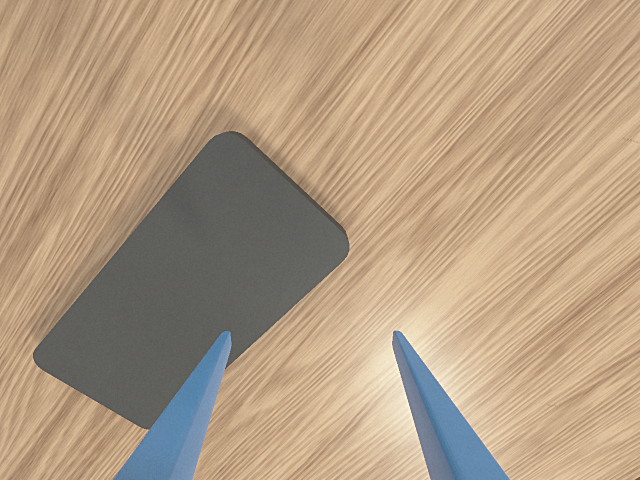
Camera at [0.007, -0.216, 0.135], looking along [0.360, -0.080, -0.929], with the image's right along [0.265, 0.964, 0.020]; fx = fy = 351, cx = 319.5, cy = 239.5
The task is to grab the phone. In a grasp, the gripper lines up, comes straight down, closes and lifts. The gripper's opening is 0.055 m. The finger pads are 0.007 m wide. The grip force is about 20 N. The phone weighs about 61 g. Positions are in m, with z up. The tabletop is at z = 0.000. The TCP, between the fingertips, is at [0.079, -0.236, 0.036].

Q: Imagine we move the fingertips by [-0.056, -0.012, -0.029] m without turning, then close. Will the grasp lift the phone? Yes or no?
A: No

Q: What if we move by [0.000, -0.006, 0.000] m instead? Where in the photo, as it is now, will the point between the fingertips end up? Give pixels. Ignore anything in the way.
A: [296, 342]

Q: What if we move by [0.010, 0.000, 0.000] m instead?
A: [319, 359]

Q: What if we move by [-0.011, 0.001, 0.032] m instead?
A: [304, 384]

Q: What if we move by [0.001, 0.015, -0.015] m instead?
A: [351, 305]
